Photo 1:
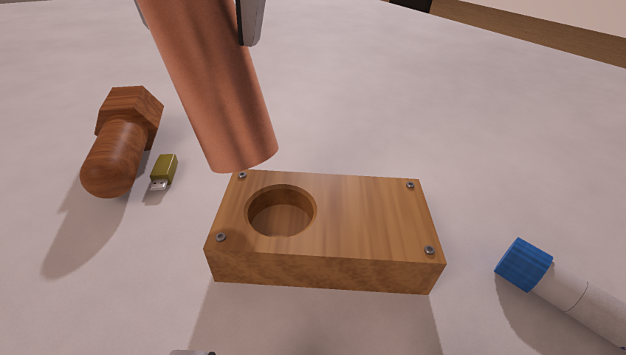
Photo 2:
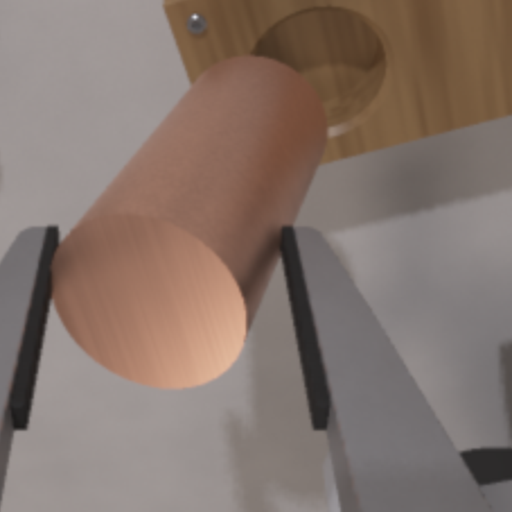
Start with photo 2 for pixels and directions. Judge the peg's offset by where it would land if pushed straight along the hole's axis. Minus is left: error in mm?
-15.0 mm
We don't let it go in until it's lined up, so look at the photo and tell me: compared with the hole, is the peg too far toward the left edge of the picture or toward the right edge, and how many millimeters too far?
Toward the left edge, 15.0 mm
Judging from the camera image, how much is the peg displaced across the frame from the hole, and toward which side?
15.0 mm toward the left
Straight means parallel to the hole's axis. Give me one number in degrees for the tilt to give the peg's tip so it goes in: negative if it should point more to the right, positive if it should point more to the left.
+16°
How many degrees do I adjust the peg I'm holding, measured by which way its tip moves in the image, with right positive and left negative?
-16°
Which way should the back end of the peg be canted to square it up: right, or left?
It should be canted right.
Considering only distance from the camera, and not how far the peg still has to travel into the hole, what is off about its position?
It is too close to the camera
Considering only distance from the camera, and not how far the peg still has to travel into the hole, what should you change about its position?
Move it farther from the camera
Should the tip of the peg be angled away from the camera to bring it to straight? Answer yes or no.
no
